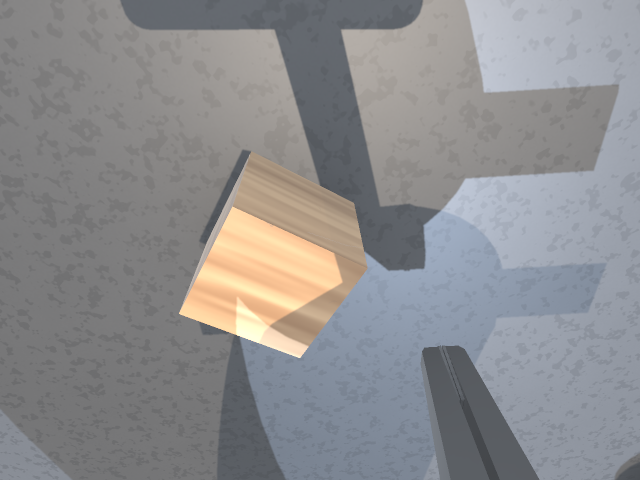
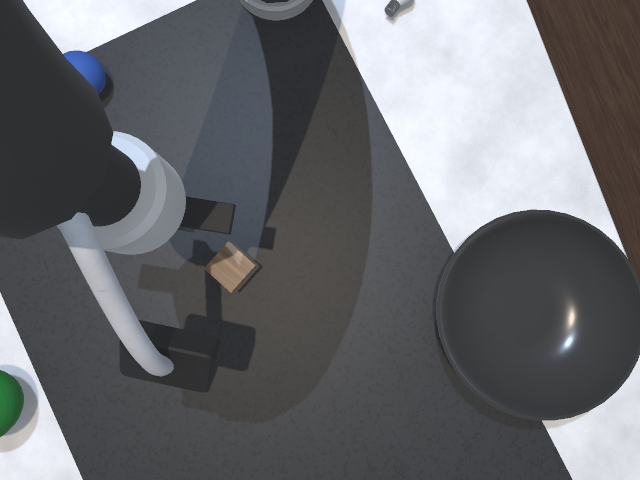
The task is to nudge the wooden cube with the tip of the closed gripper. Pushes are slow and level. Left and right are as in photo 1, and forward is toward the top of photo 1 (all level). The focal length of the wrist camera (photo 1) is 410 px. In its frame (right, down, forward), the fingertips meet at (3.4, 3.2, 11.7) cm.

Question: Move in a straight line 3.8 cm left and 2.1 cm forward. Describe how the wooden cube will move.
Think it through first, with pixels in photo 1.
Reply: The push goes from (440, 351) to (307, 295).
In photo 1, it goes mostly left.
The center of mass is at (275, 252). Projected to the push's height, it's at (271, 280).
The push's line passes through the center of mass.
Pushing left, through the center of mass, slides it with almost no turn.
Answer: It slides along with almost no turn.
